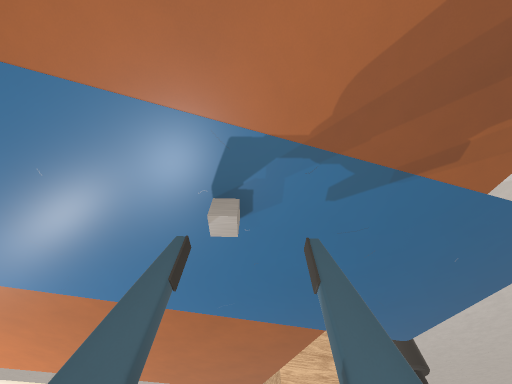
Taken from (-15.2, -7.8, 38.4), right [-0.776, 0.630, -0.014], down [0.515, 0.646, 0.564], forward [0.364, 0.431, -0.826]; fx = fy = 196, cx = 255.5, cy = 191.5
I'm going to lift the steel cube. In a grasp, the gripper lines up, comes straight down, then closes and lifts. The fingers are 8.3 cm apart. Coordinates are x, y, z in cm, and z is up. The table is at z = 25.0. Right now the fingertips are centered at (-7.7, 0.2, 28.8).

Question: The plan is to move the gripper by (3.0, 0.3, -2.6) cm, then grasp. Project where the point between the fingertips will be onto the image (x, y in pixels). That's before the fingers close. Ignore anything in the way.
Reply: (224, 235)

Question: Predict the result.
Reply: The fingers miss it, and close on air.
